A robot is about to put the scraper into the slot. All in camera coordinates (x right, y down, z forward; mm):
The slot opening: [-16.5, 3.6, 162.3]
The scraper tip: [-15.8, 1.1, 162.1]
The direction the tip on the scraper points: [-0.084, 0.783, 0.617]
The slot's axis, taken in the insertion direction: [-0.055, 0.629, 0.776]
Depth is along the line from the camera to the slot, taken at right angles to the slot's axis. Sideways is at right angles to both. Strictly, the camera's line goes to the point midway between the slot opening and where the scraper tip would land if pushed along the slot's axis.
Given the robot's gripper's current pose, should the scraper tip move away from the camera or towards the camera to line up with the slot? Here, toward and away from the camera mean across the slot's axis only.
Towards
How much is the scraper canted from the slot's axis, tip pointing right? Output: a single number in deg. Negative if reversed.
-2.9
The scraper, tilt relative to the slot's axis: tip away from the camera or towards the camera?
Towards
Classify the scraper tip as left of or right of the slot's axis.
Right
